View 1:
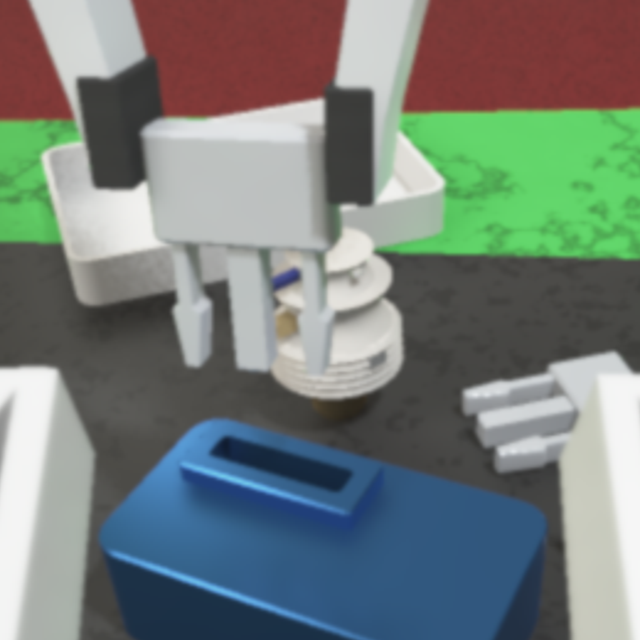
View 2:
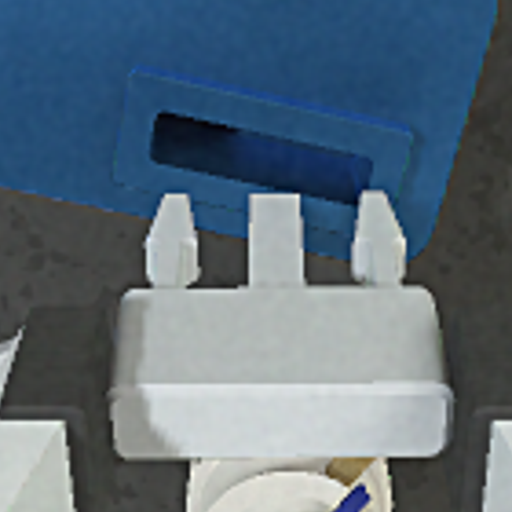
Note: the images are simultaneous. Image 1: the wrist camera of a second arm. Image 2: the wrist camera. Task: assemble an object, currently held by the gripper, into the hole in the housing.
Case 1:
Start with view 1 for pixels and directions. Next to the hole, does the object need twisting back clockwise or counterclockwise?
clockwise

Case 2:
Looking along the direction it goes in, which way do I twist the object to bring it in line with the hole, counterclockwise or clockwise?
Twist it 13° clockwise.

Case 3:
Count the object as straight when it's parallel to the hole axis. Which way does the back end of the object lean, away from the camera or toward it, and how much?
Away from the camera, 9 degrees.

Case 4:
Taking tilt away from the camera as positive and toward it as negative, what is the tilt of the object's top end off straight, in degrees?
+9°

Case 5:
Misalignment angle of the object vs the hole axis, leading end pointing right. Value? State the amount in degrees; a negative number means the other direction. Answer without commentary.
-2

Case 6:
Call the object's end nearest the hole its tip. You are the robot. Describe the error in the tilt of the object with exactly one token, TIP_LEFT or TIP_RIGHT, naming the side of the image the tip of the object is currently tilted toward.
TIP_LEFT

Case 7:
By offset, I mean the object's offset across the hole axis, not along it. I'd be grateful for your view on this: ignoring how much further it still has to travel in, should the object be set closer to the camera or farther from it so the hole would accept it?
closer

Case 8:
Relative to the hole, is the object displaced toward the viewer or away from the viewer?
Away from the viewer
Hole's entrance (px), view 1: (279, 462)
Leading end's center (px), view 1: (258, 363)
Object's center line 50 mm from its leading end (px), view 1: (239, 138)
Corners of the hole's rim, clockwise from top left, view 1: (224, 434), (355, 471), (339, 494), (205, 454)
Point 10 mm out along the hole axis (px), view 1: (275, 431)
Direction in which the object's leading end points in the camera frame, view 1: [0.03, 0.83, 0.56]
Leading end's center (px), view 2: (274, 215)
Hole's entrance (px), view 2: (261, 159)
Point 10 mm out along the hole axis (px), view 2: (260, 177)
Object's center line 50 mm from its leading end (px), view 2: (279, 415)
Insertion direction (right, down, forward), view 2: [0.00, -0.44, 0.90]
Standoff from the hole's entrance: 29.2 mm
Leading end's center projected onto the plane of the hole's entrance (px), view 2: (275, 160)
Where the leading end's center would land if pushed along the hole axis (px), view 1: (270, 461)
